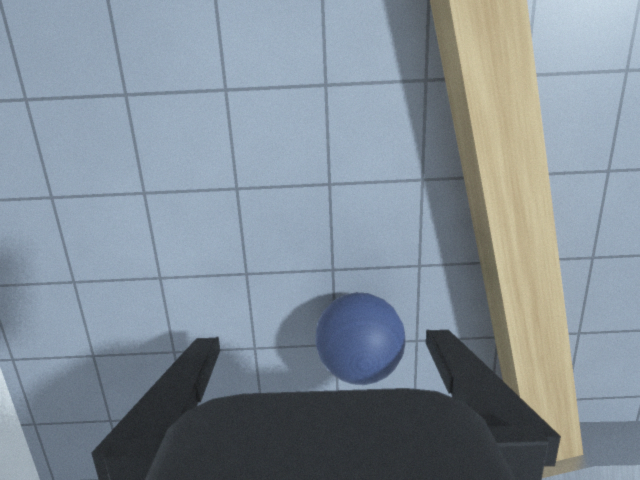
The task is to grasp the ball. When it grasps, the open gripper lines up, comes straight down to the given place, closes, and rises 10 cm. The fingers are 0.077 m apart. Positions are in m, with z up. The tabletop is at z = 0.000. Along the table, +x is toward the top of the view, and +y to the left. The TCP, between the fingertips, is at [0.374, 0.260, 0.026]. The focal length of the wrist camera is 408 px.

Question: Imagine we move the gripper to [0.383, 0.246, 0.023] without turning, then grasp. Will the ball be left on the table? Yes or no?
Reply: Yes

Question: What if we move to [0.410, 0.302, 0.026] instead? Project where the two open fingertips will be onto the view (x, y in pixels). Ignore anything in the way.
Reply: [90, 253] and [313, 245]

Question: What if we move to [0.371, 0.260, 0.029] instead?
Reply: [218, 354] and [427, 347]

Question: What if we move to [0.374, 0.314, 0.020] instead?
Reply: [81, 336] and [281, 329]

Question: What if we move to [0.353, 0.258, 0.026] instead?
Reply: [229, 389] and [427, 382]
